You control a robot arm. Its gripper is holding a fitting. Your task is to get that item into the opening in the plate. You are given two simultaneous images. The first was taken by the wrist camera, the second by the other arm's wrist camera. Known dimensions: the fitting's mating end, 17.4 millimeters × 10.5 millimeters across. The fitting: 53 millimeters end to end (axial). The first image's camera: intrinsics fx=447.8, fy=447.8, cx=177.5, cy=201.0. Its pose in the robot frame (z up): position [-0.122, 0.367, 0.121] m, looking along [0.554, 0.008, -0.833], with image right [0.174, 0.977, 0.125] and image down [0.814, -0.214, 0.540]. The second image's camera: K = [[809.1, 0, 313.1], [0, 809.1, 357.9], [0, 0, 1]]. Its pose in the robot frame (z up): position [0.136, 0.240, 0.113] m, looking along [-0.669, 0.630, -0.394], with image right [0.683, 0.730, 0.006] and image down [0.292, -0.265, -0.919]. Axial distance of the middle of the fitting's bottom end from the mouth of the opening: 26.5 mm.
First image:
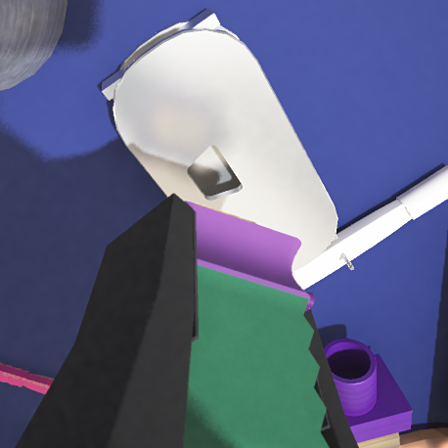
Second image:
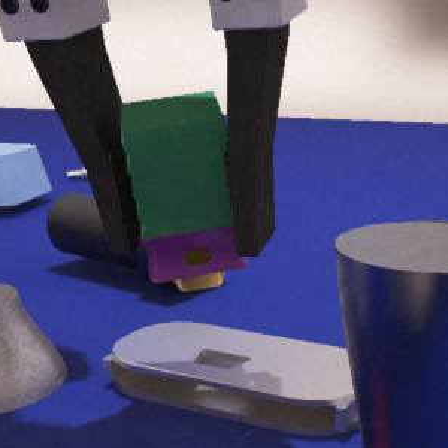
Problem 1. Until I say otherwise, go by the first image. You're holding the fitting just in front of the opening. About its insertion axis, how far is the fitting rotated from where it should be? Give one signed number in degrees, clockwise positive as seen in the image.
-36.8°
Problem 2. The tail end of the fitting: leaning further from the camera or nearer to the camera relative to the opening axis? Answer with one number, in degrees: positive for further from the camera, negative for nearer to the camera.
6.2
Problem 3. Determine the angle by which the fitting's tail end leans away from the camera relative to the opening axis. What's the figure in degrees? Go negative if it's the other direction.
6.2
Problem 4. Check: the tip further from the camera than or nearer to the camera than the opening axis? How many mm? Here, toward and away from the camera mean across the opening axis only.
3.3 mm nearer
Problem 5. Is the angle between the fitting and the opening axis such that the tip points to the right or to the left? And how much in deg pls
14.4° right
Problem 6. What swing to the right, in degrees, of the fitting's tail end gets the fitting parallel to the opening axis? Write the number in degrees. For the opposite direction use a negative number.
14.4
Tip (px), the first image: x=217, y=226
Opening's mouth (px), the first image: x=213, y=176
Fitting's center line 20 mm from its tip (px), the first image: x=216, y=298
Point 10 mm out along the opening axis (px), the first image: x=220, y=195
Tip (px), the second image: x=200, y=279
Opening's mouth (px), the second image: x=219, y=359
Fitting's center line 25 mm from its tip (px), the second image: x=187, y=205
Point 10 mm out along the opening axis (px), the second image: x=218, y=330
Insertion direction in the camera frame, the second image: [-0.01, 0.92, 0.39]
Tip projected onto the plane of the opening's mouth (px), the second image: x=204, y=360
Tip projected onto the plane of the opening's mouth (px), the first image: x=198, y=171
